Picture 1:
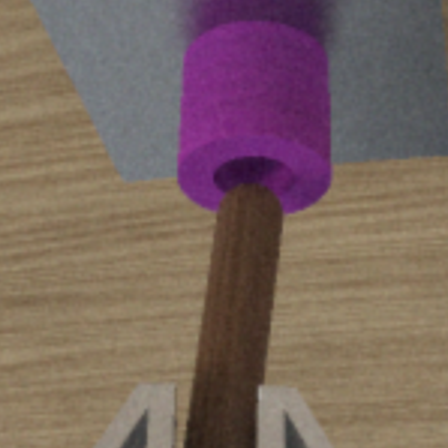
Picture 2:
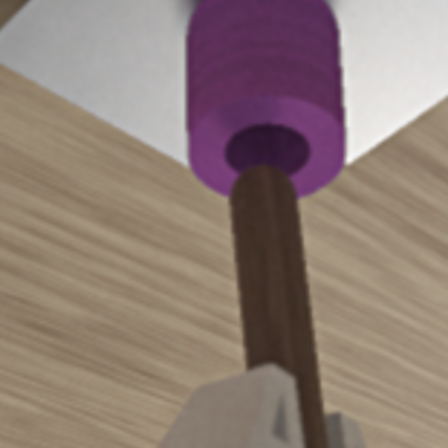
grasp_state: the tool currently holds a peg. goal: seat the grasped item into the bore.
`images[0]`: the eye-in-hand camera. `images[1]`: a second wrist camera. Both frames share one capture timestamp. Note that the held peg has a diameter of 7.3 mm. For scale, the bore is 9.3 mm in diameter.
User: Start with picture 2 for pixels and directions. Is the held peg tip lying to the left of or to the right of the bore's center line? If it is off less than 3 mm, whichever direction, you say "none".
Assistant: none
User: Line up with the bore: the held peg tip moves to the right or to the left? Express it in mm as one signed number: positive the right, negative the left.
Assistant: 0.9
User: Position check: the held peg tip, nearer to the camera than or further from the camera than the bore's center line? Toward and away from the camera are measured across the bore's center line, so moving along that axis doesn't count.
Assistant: Further
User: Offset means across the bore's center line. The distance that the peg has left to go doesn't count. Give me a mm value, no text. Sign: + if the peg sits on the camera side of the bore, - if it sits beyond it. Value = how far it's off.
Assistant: -0.6
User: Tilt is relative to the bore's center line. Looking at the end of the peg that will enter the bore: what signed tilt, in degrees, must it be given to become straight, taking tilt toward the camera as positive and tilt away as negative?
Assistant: -4.3°
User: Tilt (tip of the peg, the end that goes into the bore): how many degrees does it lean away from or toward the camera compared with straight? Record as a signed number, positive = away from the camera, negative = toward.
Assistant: -4.3°
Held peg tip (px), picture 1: (254, 188)
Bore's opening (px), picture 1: (254, 178)
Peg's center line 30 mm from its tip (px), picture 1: (220, 440)
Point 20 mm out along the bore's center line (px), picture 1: (251, 339)
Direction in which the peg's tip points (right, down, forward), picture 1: [0.12, -0.94, 0.31]
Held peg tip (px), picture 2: (260, 171)
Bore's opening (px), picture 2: (267, 153)
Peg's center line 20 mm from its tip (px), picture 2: (278, 339)
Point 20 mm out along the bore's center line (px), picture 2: (273, 312)
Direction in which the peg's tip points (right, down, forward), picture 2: [-0.11, -0.93, 0.35]
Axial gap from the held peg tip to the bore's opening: 1.9 mm
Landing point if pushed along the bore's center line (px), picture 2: (259, 157)
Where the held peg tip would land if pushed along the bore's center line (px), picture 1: (254, 173)
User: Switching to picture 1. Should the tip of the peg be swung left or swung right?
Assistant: It should be swung left.
